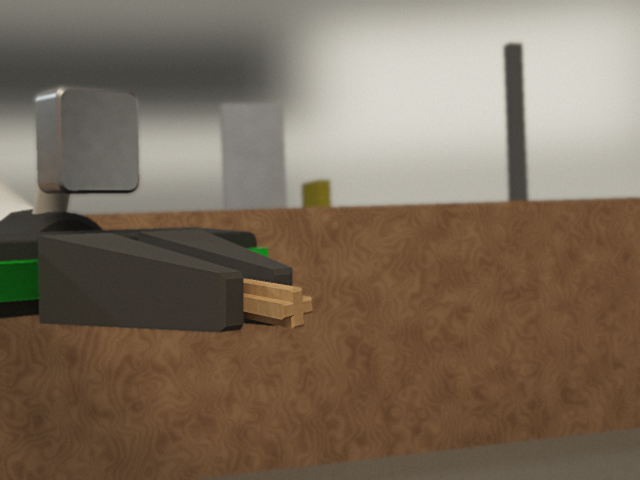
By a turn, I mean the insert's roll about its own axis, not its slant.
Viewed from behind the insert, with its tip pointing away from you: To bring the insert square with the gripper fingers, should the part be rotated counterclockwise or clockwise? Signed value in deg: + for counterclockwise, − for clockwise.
5
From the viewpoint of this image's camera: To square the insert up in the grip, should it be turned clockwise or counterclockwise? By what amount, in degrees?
clockwise, 5°
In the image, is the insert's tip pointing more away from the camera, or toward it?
toward
